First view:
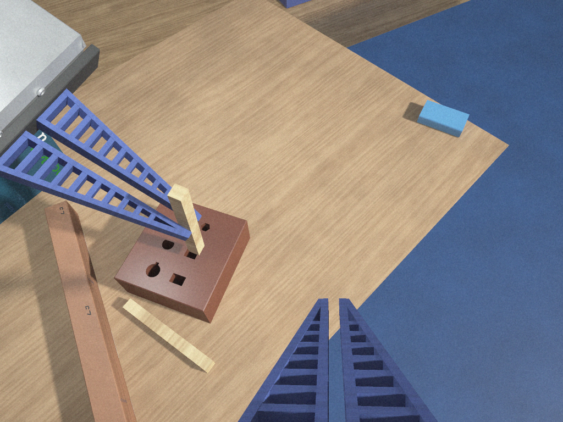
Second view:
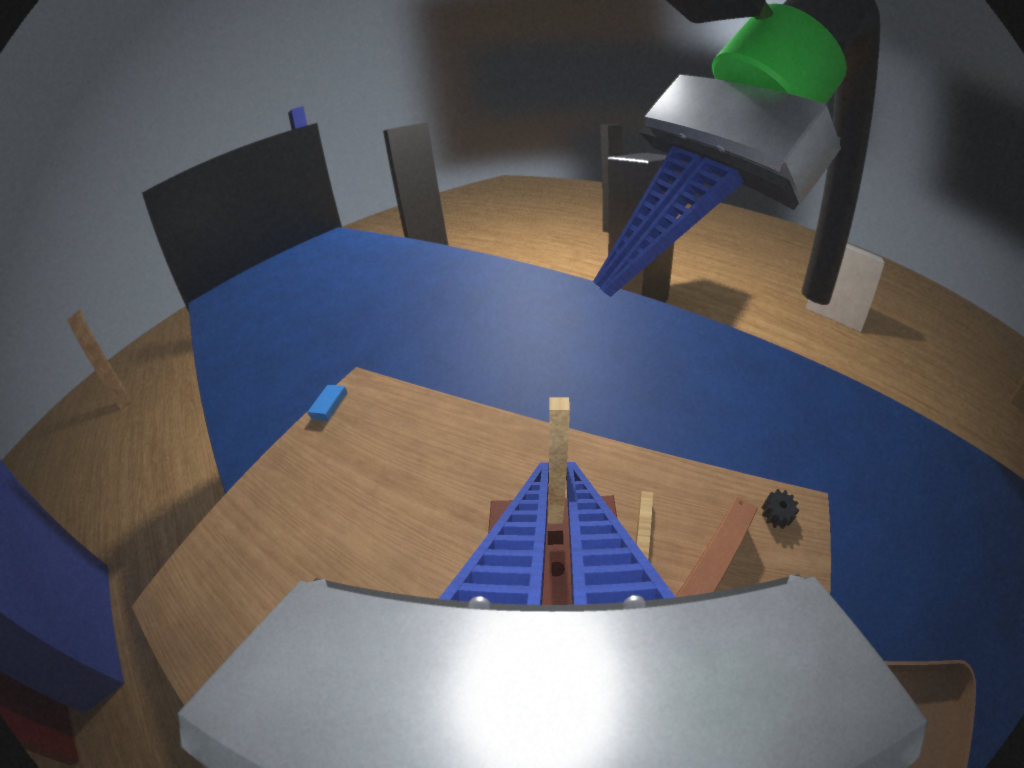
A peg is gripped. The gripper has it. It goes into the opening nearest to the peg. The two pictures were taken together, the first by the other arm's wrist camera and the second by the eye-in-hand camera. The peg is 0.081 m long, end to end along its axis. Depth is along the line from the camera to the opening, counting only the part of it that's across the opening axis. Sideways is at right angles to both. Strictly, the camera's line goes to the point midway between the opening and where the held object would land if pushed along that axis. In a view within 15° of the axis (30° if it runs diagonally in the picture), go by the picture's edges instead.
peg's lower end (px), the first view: (196,248)
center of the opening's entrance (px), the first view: (191,252)
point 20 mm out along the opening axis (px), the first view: (186,240)
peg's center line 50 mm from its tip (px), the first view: (186,217)
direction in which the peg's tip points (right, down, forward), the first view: [-0.06, 0.45, 0.89]
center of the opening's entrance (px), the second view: (555,537)
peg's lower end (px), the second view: (555,517)
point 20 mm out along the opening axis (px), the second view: (555,521)
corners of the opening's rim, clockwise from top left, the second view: (547,531), (563,530), (563,544), (547,544)
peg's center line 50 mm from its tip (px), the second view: (558,455)
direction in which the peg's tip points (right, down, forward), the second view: [0.06, 0.82, 0.56]
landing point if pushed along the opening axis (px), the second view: (555,527)
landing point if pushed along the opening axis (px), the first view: (199,255)

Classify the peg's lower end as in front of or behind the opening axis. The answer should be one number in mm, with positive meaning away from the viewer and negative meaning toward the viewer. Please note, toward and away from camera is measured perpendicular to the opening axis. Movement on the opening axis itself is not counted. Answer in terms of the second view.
+6.7

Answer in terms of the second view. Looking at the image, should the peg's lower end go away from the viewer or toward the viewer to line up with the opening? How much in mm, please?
toward, 6.7 mm

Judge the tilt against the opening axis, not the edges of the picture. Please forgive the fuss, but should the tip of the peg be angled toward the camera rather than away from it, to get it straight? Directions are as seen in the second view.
No

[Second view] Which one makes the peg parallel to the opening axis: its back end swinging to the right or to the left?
left

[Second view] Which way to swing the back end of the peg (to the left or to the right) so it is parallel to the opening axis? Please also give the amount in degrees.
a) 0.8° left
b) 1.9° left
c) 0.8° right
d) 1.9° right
b

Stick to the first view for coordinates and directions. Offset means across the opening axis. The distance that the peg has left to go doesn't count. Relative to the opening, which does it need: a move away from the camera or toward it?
away
